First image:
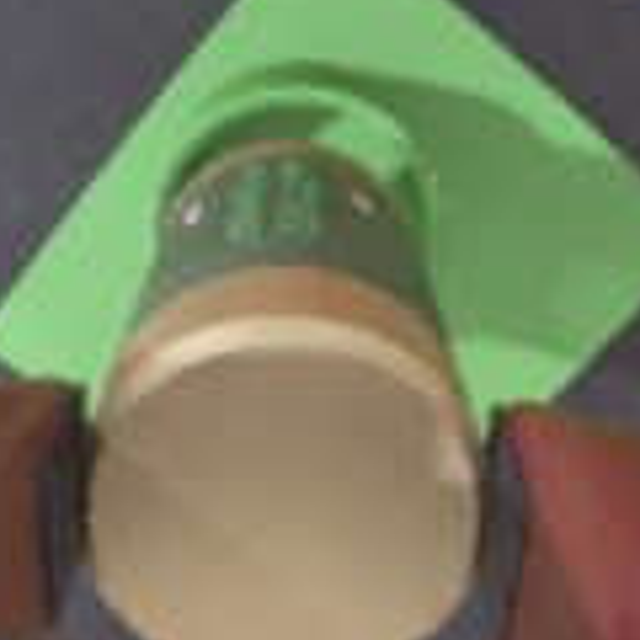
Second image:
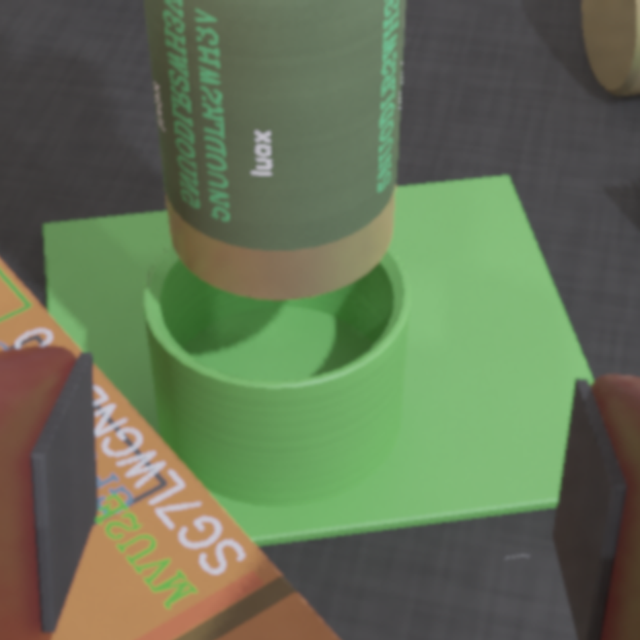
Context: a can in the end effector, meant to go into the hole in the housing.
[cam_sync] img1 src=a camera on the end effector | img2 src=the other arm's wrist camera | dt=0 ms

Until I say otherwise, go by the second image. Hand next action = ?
It's lined up and straight, so push it straight in.
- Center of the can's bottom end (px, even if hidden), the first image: [288, 262]
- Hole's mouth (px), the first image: [297, 235]
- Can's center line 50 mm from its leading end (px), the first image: [286, 372]
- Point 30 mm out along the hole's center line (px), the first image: [295, 285]
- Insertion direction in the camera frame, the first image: [0.03, -0.46, 0.89]
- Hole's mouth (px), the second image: [276, 289]
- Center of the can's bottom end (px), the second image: [281, 231]
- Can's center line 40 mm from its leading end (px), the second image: [276, 53]
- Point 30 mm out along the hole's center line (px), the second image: [273, 171]
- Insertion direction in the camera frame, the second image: [0.00, 0.65, 0.76]
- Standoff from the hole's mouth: 15.8 mm
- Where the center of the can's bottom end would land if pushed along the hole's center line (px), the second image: [283, 290]
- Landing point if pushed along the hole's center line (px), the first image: [290, 237]
